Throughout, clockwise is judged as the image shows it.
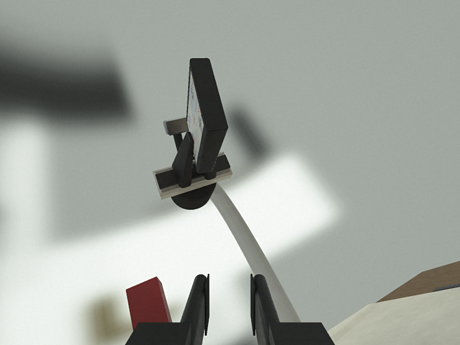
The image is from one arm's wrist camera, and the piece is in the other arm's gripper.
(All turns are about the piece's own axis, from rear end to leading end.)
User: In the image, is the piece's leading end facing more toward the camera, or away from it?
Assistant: toward
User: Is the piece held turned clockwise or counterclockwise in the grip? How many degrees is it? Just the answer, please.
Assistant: 8 deg clockwise
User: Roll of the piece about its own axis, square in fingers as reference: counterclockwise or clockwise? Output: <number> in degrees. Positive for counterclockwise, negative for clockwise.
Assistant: -8
